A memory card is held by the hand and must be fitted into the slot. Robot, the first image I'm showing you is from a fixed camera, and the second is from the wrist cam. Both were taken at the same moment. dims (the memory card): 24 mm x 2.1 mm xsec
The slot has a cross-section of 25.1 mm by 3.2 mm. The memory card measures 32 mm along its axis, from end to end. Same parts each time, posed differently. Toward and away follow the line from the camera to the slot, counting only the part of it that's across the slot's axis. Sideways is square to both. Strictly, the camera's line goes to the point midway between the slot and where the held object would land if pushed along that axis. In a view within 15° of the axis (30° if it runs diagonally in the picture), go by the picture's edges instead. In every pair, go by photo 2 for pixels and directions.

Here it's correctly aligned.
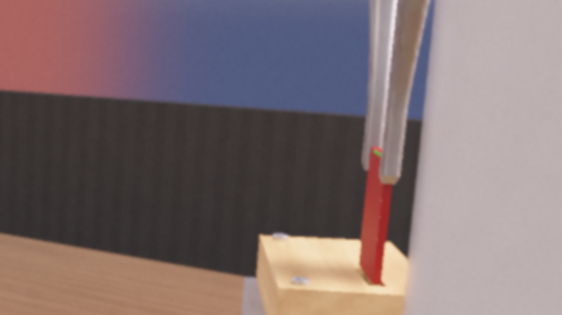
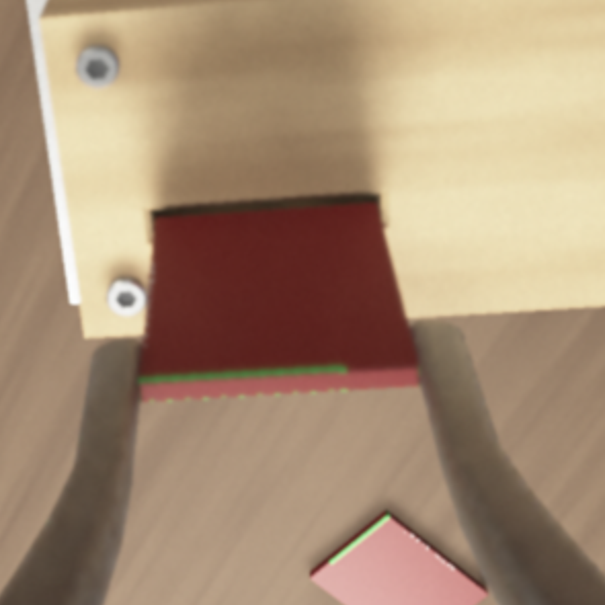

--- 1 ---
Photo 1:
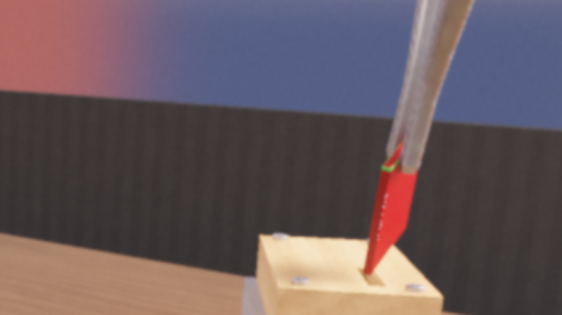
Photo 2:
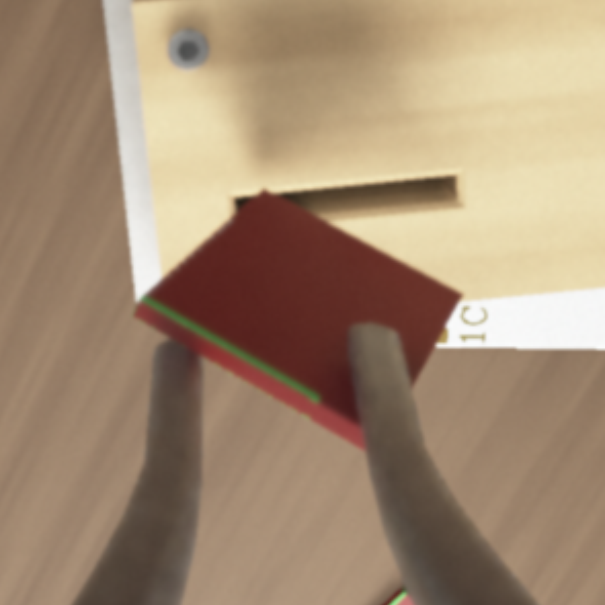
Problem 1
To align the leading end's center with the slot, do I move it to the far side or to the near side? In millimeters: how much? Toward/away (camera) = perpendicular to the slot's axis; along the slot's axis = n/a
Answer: Near side, 3 mm

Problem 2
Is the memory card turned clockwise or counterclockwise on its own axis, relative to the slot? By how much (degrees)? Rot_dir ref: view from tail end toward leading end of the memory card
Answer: Clockwise, 26.7°

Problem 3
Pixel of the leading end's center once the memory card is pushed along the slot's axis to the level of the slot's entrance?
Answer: (348,226)

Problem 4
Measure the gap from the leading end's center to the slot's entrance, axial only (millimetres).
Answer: 7 mm

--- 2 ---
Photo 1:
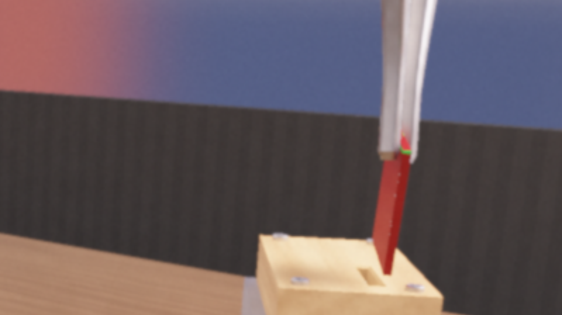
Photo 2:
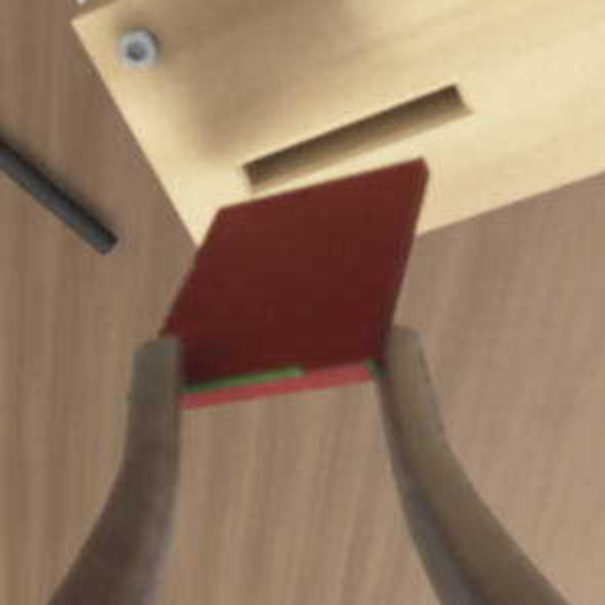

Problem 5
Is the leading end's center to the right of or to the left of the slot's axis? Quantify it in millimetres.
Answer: Left, 3 mm

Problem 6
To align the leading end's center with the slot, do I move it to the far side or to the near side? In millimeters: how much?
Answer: Near side, 4 mm

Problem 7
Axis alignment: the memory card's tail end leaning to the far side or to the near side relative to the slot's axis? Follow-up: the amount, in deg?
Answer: Far side, 5.6°

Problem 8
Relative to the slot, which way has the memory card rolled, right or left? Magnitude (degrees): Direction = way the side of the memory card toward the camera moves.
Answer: Right, 1.4°

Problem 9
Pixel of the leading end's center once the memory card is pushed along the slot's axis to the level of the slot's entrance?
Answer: (323,166)

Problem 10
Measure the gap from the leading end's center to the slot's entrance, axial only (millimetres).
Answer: 5 mm

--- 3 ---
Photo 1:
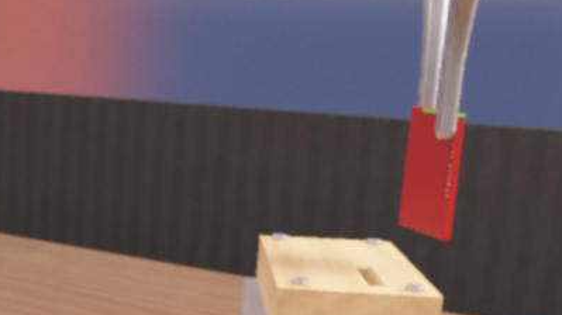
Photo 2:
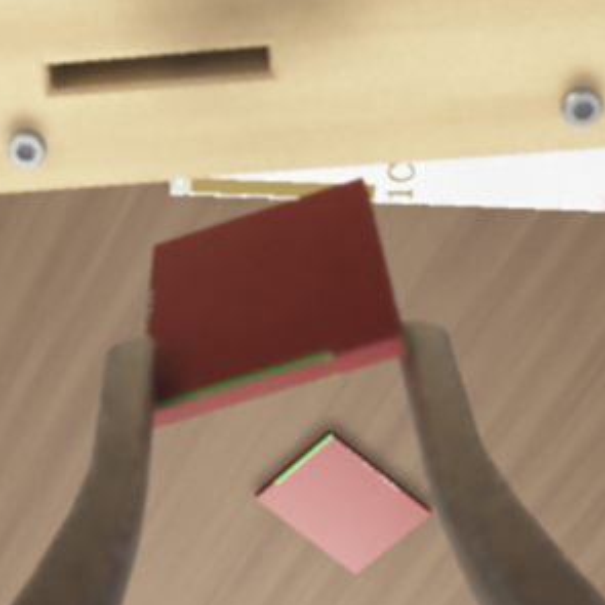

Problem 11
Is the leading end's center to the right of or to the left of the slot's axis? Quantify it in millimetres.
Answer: Right, 11 mm

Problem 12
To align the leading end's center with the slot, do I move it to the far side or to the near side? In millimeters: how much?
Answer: Near side, 13 mm

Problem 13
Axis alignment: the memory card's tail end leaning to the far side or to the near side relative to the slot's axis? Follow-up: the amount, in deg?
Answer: 0.0°

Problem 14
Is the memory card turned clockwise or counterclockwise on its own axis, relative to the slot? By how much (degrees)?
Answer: Counterclockwise, 15.9°

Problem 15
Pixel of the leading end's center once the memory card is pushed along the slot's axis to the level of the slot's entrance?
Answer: (257,178)

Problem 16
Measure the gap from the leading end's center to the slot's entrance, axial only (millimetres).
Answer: 10 mm

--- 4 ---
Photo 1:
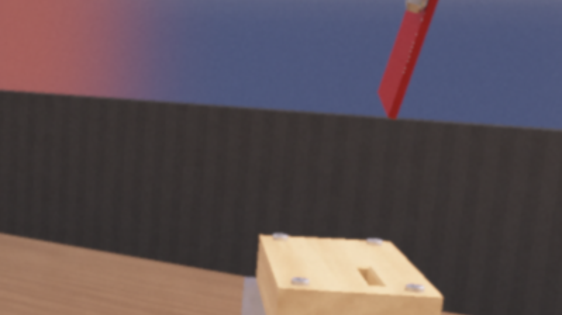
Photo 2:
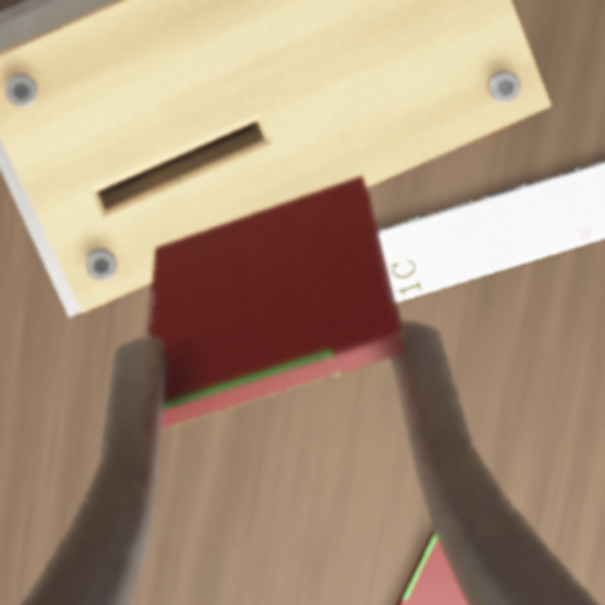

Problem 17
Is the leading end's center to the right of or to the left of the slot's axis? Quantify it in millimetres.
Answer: Right, 5 mm

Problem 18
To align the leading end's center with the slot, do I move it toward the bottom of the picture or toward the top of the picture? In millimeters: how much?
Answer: Down, 1 mm

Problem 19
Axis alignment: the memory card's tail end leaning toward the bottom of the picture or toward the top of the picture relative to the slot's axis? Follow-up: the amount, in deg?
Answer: Down, 14.8°

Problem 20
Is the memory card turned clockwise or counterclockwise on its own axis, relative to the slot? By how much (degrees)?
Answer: Clockwise, 0.7°

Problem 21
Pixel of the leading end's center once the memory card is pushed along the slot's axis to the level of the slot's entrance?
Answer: (214,156)

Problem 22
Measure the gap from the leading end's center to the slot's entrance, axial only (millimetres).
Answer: 43 mm

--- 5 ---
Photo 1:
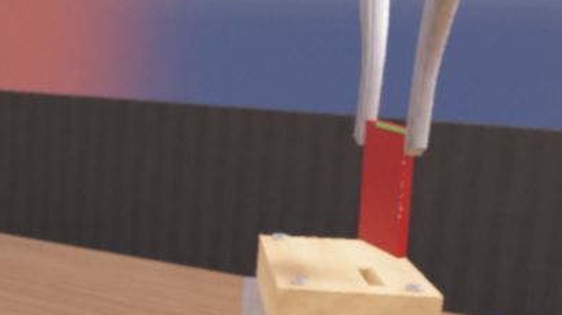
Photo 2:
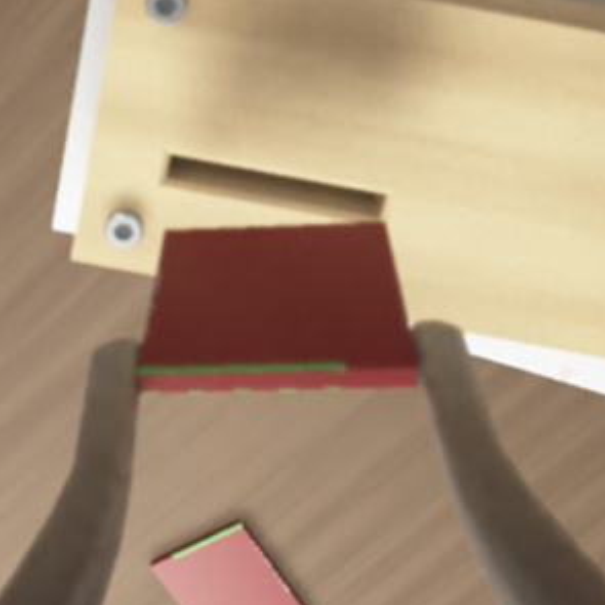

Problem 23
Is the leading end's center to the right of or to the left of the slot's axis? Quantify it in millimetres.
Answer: Left, 1 mm

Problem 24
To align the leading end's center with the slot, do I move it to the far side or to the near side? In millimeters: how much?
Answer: Near side, 2 mm

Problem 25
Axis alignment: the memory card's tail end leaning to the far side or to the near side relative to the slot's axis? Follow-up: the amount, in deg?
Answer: Near side, 2.7°

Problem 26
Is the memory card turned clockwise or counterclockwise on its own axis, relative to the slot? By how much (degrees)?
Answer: Counterclockwise, 14.5°

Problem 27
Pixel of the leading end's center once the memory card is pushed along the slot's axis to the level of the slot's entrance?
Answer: (272,206)

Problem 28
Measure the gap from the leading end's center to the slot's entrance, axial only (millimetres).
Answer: 7 mm
